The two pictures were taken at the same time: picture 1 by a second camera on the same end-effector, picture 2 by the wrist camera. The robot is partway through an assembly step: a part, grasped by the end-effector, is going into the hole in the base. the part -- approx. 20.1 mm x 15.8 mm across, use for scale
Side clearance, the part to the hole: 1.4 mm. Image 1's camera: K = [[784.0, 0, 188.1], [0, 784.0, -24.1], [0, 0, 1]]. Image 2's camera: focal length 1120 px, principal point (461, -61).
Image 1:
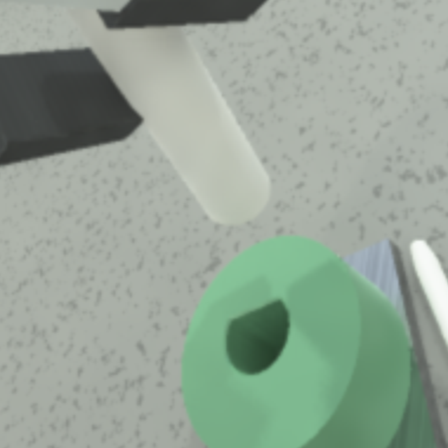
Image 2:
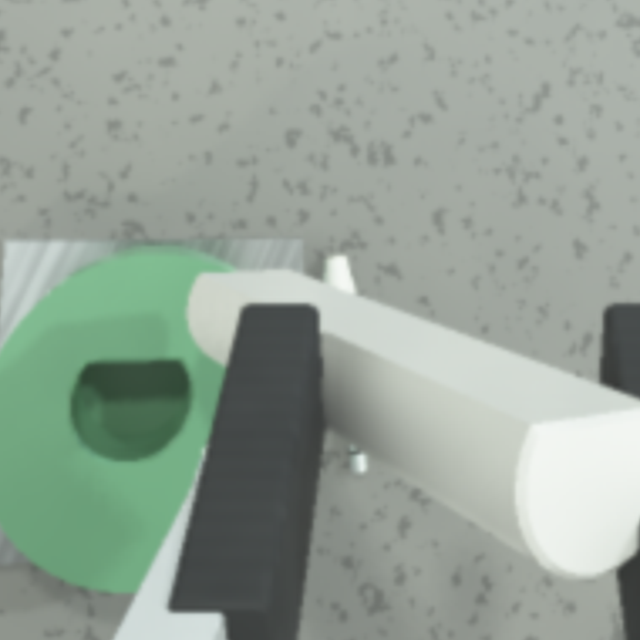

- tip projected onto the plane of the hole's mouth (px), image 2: (233, 286)
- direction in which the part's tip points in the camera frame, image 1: [0.37, 0.69, 0.62]
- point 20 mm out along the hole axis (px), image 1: (212, 303)

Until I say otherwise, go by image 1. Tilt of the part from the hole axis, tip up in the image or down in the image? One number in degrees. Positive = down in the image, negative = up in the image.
+11

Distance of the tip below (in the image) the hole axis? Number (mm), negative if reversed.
-28.2
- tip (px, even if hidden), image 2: (241, 303)
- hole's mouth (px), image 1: (255, 332)
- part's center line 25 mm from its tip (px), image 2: (297, 330)
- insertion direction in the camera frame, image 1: [0.64, 0.61, 0.47]
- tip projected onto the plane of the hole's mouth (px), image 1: (300, 243)

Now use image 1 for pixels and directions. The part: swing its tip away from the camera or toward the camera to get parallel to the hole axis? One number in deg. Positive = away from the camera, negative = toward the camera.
-15

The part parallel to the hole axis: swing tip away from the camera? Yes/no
no
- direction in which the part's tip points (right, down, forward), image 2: [-0.53, 0.10, 0.84]
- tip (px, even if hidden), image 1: (237, 194)
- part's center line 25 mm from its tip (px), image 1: (206, 145)
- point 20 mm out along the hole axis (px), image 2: (126, 422)
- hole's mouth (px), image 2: (131, 400)
